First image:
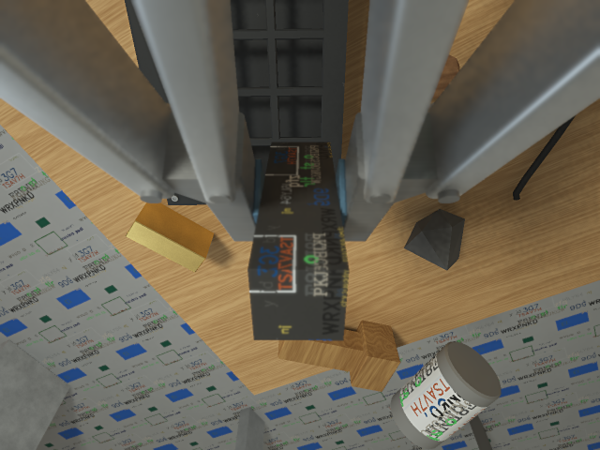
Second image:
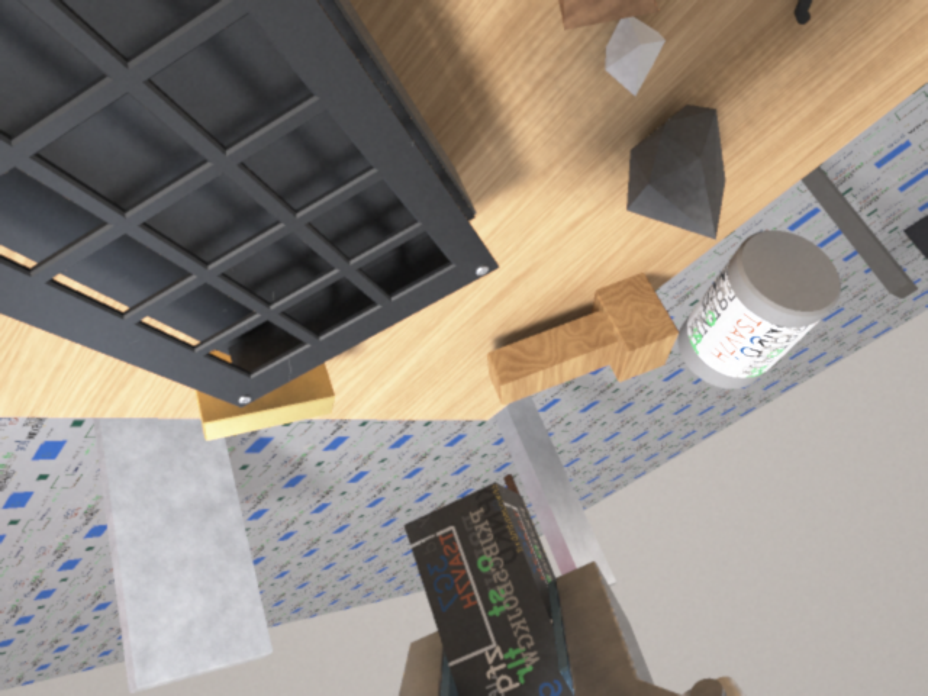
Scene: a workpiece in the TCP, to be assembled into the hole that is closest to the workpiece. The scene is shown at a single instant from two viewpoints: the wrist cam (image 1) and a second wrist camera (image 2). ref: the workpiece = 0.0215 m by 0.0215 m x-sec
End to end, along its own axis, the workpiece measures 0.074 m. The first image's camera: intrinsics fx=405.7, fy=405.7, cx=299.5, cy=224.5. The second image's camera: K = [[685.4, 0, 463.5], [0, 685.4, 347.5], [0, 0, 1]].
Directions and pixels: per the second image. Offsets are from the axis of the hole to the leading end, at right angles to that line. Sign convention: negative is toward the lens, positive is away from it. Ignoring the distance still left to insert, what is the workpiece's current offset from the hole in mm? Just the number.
-8.2
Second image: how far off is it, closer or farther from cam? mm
closer, 8.2 mm
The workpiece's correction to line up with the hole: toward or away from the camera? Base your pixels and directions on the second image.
Away
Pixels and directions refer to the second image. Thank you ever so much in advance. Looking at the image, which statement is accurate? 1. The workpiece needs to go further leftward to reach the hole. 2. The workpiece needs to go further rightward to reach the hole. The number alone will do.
2
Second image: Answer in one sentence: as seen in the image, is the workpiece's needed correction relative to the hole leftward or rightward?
Its needed correction is rightward.
